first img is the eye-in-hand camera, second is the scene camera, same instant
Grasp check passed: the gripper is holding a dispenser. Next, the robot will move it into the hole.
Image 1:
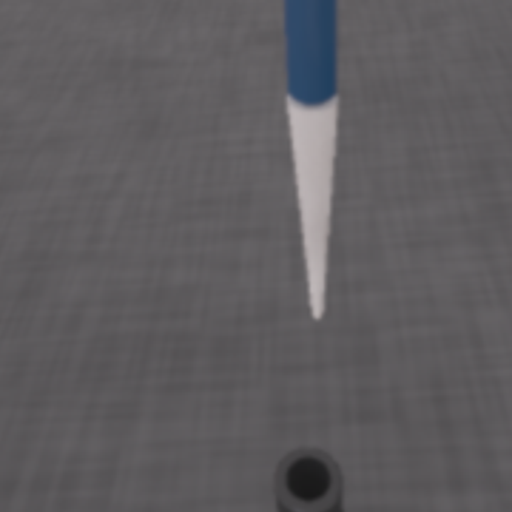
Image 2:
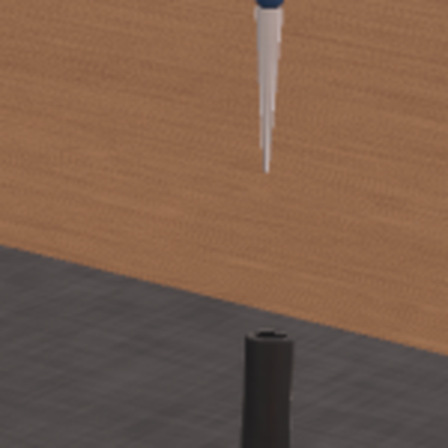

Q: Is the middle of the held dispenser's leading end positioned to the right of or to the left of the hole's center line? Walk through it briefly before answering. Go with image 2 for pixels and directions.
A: Tip at (265, 171), hole at (270, 335)
Gap along the axis ≈ 38.3 mm
Pushed straight in, it lands at (257, 334)
Its miss has a component of 12.4 px to the left
Scale that way ≈ 4.32 px/mm
Offset = 12.4 / 4.32 = 2.9 mm
So: Left
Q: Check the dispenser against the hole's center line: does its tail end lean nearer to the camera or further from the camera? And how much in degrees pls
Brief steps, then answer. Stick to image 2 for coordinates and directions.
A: If it were straight, the dispenser would be seen about 81° from end-on
It's seen about 80° from end-on
Its tail end leans 81 - 80 = 1° nearer to the camera, so its tip points further from the camera
So: Nearer, 1°
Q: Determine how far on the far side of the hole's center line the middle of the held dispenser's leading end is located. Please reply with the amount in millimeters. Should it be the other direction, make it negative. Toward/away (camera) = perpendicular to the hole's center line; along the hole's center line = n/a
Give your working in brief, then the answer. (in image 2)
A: Image 2: tip at (265, 171), hole at (270, 335)
Image 1: tip at (317, 314), hole at (308, 478)
Let g be the gap along the axis, d the offset away from image 2's camera, and s the offset to the right in image 2
s ≈ -2.9 mm
In image 2 it looks 37.5 mm out along the axis: 0.98 g + 0.21 d = 37.5
In image 1 it looks 20.7 mm out along the axis: 0.52 g - 0.77 d - 0.38 s = 20.7
Solving: g = 38.2 mm, d = 0.3 mm
So: 0.3
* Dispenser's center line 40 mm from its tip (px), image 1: (312, 83)
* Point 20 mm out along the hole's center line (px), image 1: (303, 401)
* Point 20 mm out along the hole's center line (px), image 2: (274, 250)
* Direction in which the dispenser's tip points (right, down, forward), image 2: [-0.02, 0.99, 0.14]
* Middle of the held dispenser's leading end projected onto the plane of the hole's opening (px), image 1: (324, 472)
